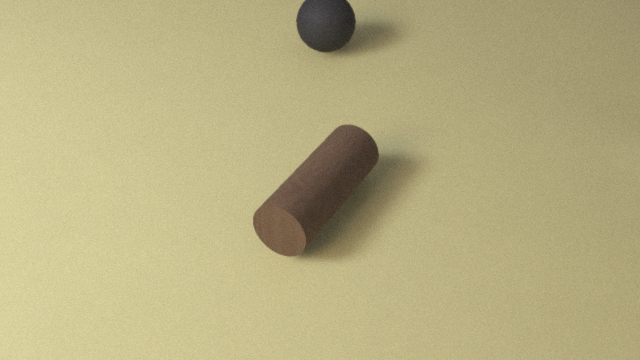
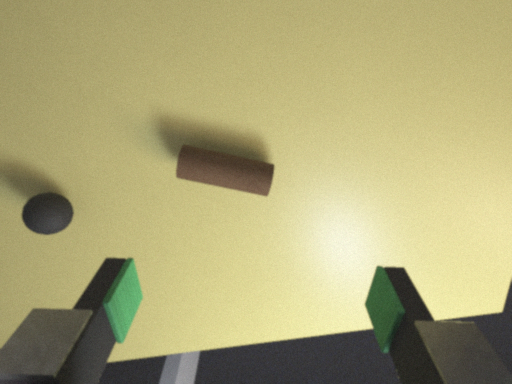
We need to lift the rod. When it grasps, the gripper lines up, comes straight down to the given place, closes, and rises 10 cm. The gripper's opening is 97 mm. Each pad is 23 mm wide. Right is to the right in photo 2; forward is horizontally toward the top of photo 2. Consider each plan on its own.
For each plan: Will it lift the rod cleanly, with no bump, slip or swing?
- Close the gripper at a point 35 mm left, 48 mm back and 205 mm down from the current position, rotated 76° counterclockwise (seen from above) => Yes.
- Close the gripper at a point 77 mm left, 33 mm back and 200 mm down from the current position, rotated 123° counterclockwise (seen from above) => No.
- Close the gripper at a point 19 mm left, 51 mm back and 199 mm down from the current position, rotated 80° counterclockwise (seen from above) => Yes.
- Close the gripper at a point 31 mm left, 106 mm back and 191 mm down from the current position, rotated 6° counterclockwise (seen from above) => No.
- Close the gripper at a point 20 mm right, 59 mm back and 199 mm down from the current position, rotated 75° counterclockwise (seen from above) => Yes.
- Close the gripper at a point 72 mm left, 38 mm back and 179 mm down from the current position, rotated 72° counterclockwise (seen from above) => No.
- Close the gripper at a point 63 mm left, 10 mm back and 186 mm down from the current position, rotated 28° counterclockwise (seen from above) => No.
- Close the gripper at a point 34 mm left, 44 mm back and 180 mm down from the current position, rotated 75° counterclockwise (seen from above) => No.
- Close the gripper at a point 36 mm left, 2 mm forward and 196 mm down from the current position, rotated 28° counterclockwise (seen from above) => No.
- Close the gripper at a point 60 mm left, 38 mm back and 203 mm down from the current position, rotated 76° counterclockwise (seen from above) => Yes.
